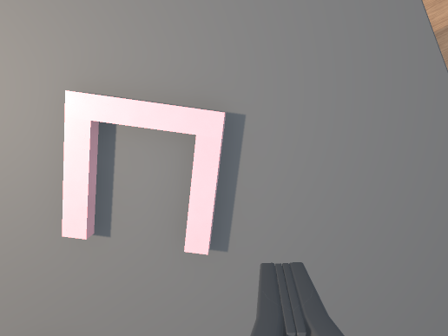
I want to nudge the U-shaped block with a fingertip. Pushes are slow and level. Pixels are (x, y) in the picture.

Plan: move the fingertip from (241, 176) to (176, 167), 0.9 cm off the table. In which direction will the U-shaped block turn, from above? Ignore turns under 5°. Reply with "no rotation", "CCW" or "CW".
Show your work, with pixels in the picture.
In the picture, it goes mostly left.
The center of mass is at (144, 160).
The push's line passes through the center of mass.
Pushing left, through the center of mass, slides it with almost no turn.
Answer: no rotation
